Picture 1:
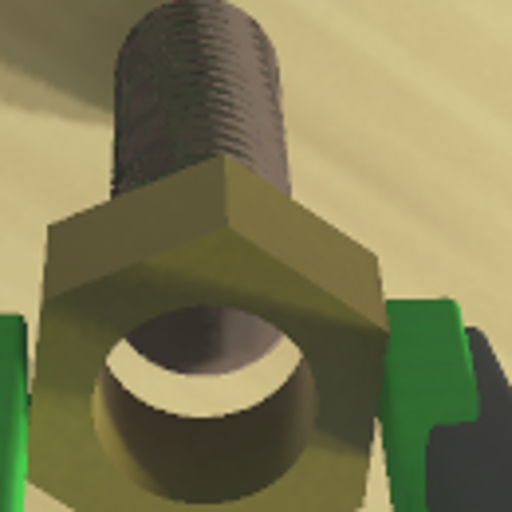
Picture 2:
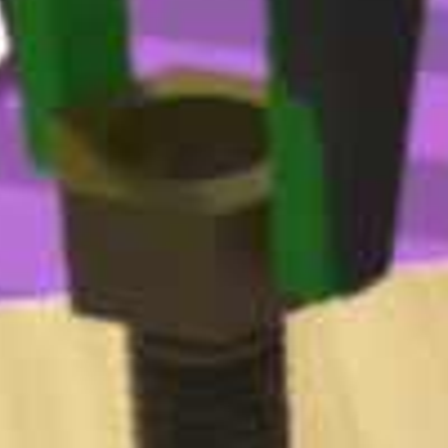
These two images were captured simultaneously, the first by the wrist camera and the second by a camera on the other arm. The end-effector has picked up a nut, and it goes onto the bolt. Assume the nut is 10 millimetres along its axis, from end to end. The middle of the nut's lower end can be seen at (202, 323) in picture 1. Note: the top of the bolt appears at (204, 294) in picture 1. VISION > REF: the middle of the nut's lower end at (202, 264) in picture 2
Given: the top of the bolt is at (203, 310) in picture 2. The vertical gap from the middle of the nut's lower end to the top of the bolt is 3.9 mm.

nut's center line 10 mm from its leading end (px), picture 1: (205, 405)
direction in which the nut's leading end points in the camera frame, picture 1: [-0.05, -0.36, 0.93]
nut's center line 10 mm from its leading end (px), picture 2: (194, 138)
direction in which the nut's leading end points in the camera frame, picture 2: [-0.03, 0.80, 0.60]
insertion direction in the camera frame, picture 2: [-0.03, 0.80, 0.60]
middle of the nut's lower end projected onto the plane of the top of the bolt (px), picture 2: (204, 311)
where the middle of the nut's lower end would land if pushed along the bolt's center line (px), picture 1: (202, 293)
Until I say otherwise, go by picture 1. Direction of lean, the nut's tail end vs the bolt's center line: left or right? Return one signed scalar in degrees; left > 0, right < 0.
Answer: 0
